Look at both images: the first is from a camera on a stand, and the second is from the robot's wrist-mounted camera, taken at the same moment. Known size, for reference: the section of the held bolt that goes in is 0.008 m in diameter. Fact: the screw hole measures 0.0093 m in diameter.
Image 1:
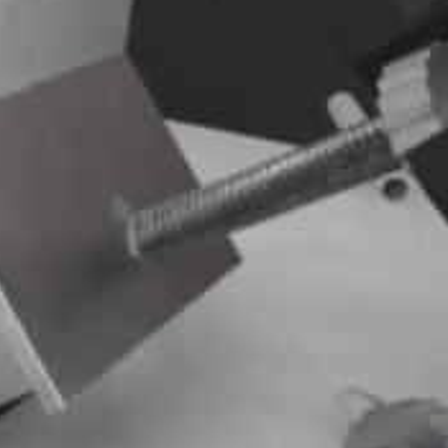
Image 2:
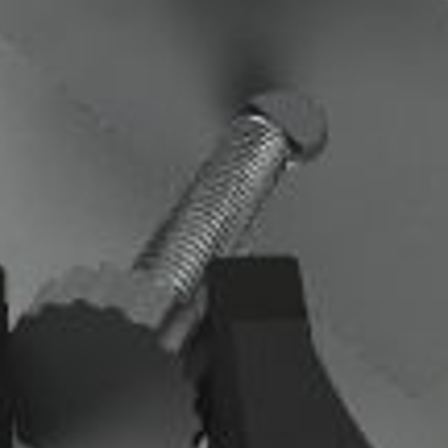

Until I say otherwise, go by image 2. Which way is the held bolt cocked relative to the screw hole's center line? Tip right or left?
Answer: right
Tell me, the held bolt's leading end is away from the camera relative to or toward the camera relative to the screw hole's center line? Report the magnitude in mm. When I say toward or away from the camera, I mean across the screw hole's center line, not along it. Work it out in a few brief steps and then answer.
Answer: Image 2: tip at (257, 146), screw hole at (282, 129)
Image 1: tip at (143, 239), screw hole at (126, 226)
Let g be the gap along the axis, d the offset away from image 2's camera, and s the offset to the right in image 2
s ≈ -2.6 mm
In image 2 it looks 2.2 mm out along the axis: 0.53 g + 0.84 d + 0.01 s = 2.2
In image 1 it looks 1.3 mm out along the axis: 0.93 g + 0.24 d + 0.29 s = 1.3
Solving: g = 1.8 mm, d = 1.5 mm
Final answer: away, 1.5 mm
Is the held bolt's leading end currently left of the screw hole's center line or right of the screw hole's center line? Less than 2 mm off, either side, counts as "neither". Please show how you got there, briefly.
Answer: Tip at (257, 146), screw hole at (282, 129)
Gap along the axis ≈ 1.9 mm
Pushed straight in, it lands at (258, 137)
Its miss has a component of 22.6 px left
Scale that way ≈ 8.81 px/mm
Offset = 22.6 / 8.81 = 2.6 mm
Final answer: left
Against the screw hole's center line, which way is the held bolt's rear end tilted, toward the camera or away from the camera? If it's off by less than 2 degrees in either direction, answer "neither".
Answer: toward
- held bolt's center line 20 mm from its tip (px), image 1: (259, 193)
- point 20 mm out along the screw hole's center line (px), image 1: (247, 166)
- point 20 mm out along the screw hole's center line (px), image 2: (269, 234)
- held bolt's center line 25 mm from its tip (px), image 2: (188, 254)
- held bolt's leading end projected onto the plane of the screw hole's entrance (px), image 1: (133, 244)
